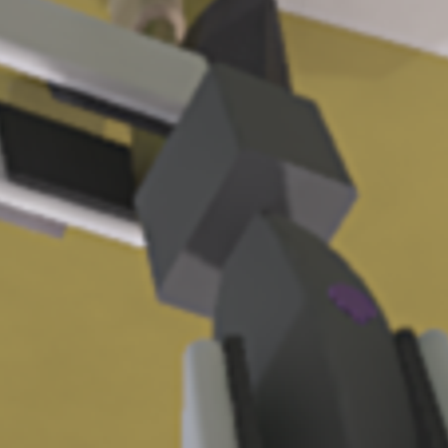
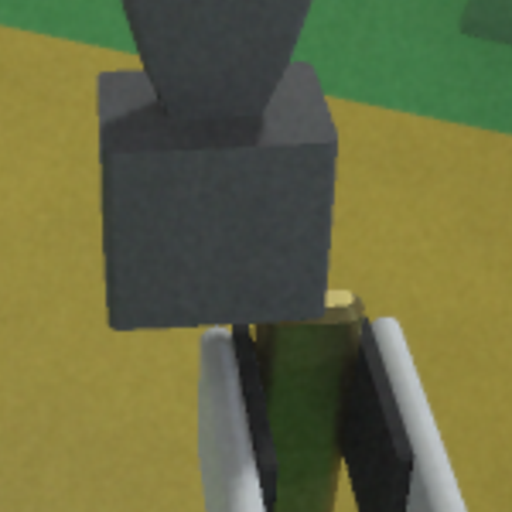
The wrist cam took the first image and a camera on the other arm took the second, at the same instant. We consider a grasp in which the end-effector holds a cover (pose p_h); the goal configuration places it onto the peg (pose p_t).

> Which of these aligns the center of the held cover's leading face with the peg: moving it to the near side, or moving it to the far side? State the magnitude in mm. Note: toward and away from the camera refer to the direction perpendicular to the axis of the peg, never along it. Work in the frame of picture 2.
Near side, 0.4 mm
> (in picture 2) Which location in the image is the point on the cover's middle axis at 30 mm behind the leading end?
(214, 19)
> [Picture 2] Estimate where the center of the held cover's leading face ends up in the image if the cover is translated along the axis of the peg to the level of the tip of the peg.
(210, 290)
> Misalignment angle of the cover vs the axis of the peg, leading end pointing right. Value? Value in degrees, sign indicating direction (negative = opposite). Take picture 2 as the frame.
+1
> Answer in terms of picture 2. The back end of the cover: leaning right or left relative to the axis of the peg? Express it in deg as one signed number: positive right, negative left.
-1
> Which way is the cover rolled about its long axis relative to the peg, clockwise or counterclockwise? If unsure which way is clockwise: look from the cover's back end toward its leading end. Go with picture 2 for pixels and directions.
Counterclockwise
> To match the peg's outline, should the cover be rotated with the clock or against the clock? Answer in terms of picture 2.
with
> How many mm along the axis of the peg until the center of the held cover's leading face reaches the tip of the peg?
1.4 mm
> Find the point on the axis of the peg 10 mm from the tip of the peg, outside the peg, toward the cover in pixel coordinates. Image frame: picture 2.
(318, 224)
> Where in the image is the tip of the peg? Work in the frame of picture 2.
(311, 299)
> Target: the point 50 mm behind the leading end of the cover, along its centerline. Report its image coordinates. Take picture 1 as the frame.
(311, 411)
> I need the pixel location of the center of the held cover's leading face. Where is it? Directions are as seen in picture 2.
(210, 280)
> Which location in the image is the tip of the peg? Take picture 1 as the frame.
(170, 206)
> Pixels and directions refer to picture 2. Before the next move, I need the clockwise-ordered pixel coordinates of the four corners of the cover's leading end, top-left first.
(102, 242), (302, 231), (326, 320), (108, 333)
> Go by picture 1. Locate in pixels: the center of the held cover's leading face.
(225, 152)
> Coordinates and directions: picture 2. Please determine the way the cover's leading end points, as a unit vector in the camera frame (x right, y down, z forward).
[0.04, 0.90, 0.44]
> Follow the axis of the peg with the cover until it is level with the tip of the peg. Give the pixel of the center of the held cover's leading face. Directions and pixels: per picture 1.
(224, 147)
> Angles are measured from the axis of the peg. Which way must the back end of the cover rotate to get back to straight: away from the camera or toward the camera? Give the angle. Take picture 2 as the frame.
Toward the camera, 4°
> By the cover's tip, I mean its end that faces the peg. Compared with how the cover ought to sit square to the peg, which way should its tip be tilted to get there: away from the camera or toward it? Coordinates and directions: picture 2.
Away from the camera
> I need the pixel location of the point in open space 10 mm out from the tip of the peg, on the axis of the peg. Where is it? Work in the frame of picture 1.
(176, 248)
